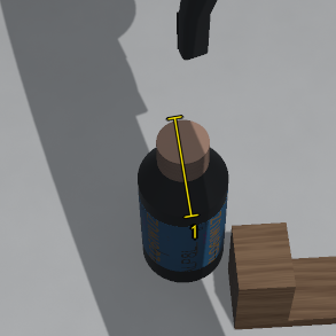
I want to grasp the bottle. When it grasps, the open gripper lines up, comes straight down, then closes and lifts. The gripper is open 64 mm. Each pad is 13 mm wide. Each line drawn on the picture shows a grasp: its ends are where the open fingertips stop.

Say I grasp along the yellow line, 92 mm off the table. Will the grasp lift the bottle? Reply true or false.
true
